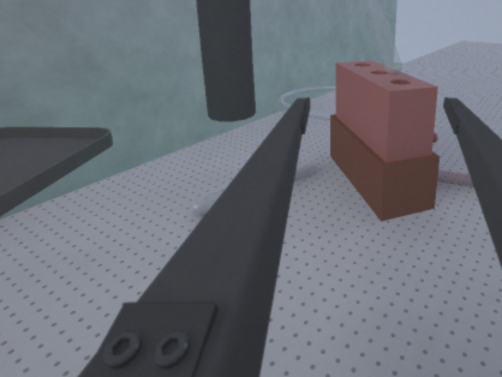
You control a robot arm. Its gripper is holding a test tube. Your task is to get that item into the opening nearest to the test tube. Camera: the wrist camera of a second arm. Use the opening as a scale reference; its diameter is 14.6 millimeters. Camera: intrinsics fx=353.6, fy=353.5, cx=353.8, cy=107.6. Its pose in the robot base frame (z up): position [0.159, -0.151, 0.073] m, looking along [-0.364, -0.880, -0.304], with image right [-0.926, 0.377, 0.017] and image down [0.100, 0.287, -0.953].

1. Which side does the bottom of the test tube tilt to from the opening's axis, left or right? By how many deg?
Right, 21°
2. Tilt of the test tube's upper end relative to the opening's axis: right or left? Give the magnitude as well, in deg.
Left, 21°
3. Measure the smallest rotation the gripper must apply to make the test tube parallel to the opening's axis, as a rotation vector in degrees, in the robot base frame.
[-11, -18, 0]
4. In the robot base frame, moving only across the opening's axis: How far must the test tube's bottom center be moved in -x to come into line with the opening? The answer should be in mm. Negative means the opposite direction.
3
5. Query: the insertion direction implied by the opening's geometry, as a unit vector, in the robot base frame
[0.00, 0.00, -1.00]
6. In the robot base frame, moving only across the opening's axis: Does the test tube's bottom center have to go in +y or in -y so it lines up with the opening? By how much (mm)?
+y, 2 mm
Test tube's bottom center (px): (395, 74)
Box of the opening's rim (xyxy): [390, 79, 410, 84]
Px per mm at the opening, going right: 1.4
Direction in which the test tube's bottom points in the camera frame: [0.34, 0.91, 0.23]
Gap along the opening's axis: 5 mm
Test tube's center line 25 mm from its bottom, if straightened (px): (397, 39)
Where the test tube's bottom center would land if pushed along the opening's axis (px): (395, 81)
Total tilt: 21°
